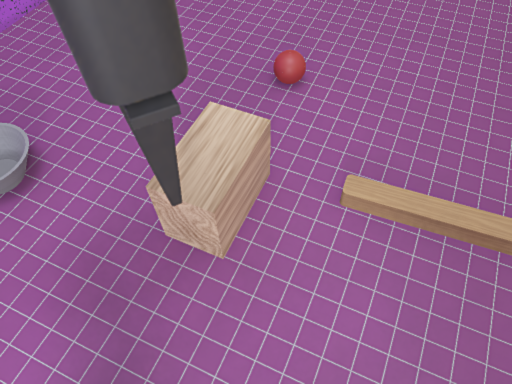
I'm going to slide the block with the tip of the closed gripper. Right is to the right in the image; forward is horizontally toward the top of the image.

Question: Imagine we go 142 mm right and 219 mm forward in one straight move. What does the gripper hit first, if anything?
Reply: Nothing
